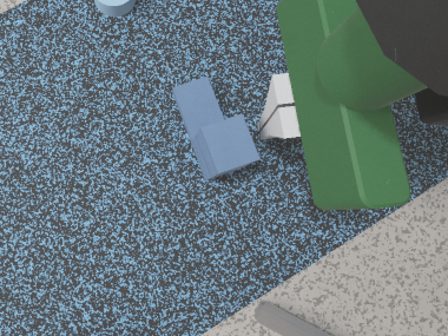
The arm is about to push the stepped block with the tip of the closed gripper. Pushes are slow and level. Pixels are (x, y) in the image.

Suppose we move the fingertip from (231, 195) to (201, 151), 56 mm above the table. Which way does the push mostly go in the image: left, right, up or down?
up

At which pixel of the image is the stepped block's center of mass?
(217, 141)

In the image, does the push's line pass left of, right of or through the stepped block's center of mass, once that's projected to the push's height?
Left of it

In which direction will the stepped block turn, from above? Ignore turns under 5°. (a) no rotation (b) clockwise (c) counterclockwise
b
